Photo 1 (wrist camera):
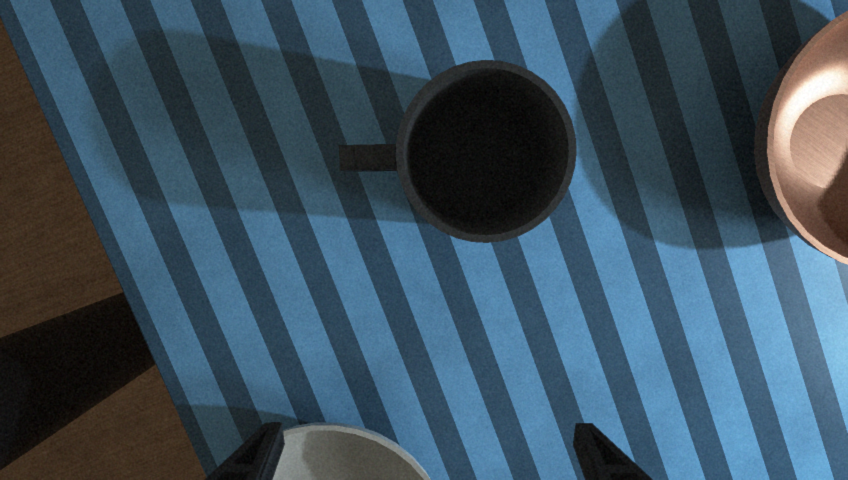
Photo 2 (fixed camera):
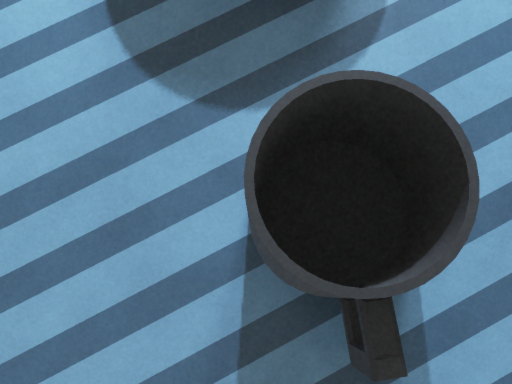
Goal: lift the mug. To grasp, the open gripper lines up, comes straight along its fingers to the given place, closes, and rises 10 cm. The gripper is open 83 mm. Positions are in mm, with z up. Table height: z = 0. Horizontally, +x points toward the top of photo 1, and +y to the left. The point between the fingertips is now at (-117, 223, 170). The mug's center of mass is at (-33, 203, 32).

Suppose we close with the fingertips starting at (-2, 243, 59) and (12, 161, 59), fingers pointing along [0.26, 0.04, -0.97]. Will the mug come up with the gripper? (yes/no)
no
